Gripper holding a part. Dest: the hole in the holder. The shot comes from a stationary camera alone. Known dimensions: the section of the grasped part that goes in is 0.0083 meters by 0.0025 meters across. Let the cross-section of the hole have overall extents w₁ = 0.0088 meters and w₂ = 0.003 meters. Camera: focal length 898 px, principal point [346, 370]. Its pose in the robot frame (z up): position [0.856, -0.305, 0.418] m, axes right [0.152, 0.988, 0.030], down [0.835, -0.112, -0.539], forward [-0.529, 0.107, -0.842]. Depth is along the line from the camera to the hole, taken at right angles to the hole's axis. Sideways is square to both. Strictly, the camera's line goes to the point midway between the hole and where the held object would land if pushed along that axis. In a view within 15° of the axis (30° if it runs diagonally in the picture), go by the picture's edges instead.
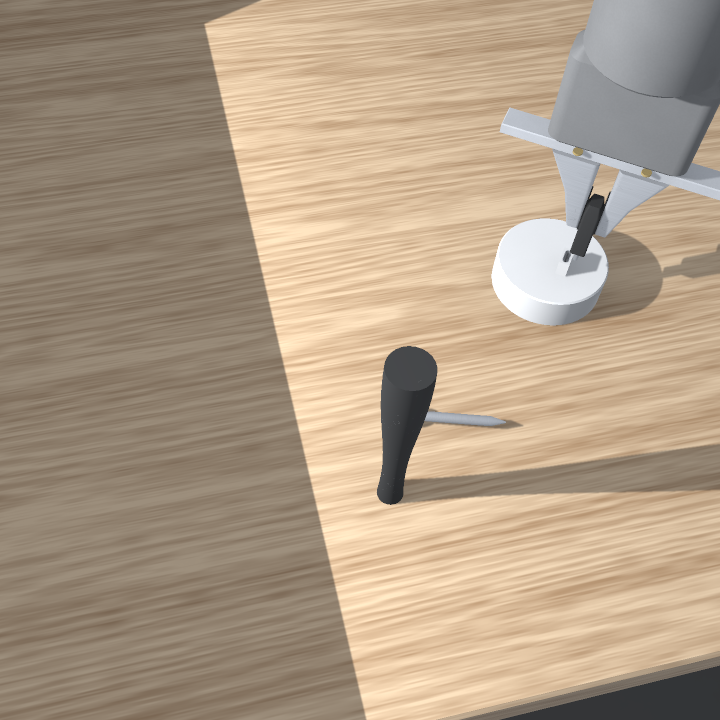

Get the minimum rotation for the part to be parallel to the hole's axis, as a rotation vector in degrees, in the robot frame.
[0, 0, 0]
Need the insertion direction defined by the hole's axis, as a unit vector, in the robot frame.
[0.00, 0.00, -1.00]
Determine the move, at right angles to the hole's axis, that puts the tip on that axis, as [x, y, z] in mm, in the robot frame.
[-1.6, -4.6, 0.0]
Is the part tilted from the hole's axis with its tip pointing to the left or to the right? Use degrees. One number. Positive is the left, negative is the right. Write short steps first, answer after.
Tip at [576, 255]
30 mm back along its center line: [590, 219]
If it were straight, that would be at [590, 219]
The difference has a component of 0.0 px to the left
At about 1.92 px/mm, that's 0.0 / 1.92 = 0.0 mm
Its top leans asin(0.0 / 30) = 0° that way
=> 0
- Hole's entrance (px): [566, 256]
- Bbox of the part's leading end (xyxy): [572, 250, 579, 260]
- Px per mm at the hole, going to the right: 1.8
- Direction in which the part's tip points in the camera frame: [-0.03, 0.53, 0.85]
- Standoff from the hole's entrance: 2.0 mm
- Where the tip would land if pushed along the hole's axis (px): [575, 257]
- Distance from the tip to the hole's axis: 4.8 mm
